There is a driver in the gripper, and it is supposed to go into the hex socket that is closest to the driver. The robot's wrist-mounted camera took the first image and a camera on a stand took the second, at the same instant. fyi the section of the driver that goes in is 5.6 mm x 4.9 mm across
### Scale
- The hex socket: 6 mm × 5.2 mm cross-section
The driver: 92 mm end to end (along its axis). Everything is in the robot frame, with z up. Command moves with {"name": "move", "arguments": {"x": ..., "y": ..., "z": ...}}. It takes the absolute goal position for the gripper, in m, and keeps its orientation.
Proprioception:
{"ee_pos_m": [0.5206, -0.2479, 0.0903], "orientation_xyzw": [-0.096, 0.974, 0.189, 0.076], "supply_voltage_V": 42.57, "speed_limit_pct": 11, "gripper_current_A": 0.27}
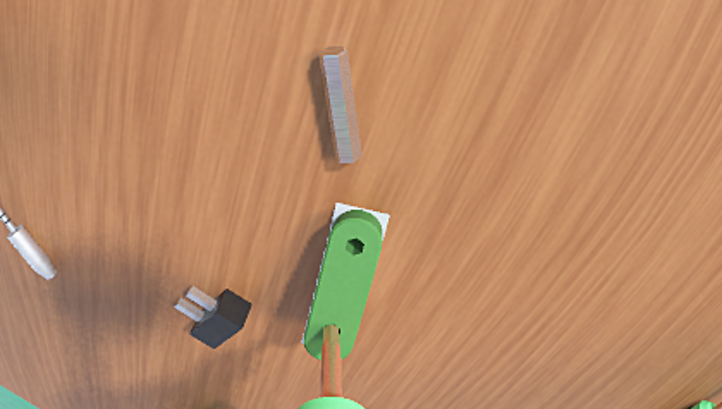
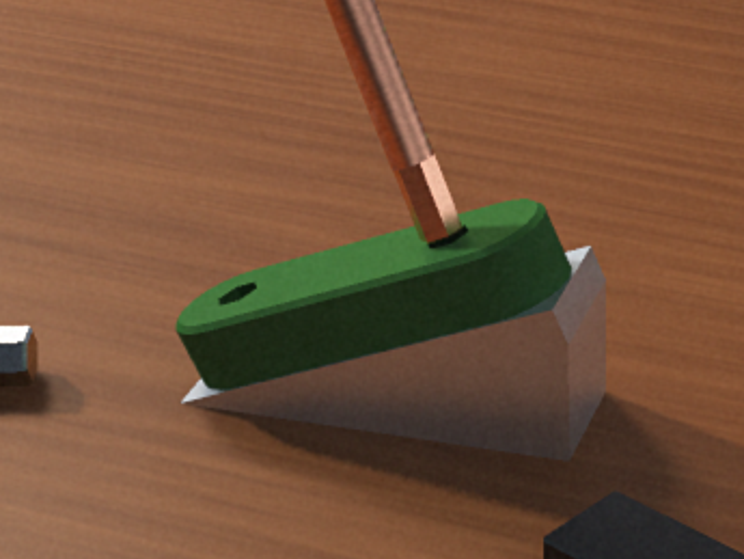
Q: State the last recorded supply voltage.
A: 42.57 V
